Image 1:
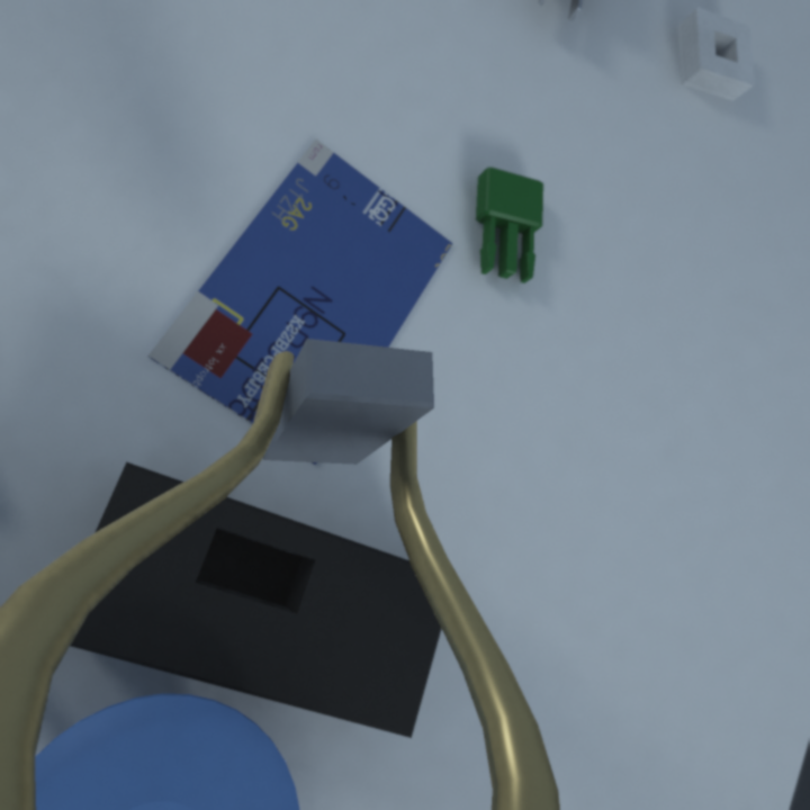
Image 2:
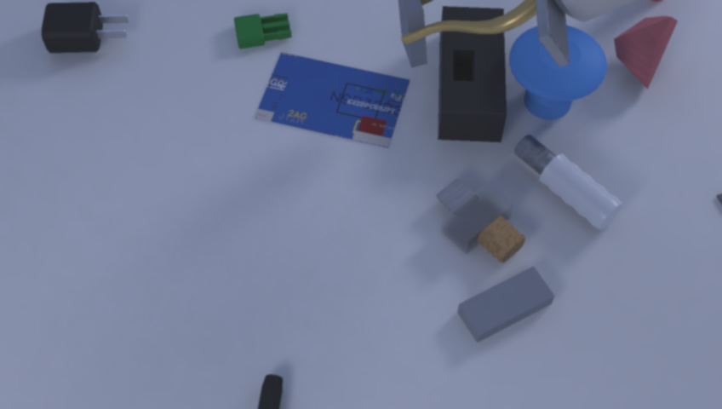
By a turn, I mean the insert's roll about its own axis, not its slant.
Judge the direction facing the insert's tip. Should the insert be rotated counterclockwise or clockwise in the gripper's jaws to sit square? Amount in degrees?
counterclockwise, 17.0°

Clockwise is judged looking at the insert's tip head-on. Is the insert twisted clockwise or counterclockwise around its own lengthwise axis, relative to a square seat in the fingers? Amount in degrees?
clockwise, 17.0°

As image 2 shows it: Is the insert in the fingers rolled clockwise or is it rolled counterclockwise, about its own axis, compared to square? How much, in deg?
counterclockwise, 17.0°

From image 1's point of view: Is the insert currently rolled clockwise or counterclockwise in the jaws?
counterclockwise
